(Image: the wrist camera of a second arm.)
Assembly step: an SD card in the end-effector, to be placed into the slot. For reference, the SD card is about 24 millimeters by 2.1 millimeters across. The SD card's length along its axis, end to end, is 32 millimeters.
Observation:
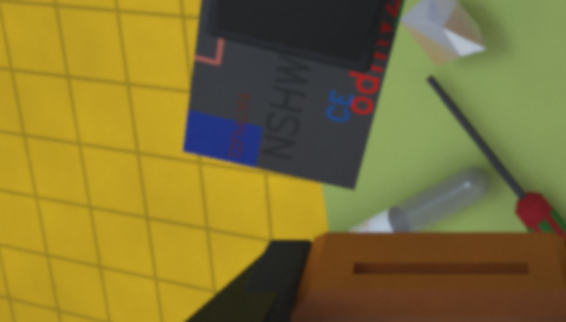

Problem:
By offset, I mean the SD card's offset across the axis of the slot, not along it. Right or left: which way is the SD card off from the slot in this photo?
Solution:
It's off to the left.
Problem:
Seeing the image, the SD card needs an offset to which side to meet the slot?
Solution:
The right
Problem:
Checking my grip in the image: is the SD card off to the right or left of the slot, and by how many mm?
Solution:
Left, 23 mm
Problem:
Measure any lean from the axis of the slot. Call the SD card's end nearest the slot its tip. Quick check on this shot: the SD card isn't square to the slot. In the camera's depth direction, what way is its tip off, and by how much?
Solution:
Away from the camera, 12°
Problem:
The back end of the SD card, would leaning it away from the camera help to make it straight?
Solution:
Yes
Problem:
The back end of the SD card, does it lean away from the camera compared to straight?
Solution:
No
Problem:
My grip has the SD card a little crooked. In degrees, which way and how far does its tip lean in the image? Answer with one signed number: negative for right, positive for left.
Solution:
13°
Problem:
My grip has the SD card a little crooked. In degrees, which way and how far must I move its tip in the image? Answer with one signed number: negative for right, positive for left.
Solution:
-13°
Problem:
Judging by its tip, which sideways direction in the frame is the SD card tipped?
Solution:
Left
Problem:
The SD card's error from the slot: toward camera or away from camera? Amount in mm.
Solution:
Away from camera, 6 mm.
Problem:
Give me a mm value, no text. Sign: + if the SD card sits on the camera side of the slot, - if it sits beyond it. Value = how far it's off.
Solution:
-6
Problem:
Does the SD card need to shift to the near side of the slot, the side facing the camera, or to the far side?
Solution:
near
